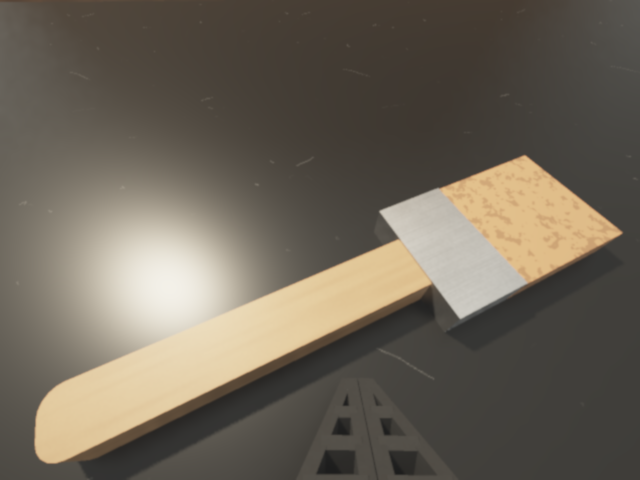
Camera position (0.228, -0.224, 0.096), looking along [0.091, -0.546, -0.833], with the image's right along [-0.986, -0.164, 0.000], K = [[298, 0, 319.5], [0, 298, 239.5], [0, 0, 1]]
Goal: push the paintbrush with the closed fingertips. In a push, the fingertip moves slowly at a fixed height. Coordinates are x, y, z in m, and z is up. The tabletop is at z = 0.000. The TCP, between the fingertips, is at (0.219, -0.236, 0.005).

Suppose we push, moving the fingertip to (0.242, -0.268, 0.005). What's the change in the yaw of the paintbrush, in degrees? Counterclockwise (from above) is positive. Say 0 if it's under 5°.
-18

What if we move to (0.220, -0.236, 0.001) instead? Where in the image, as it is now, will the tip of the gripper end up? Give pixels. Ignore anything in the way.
(351, 390)

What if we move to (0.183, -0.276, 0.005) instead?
(476, 280)

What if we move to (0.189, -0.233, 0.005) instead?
(473, 425)
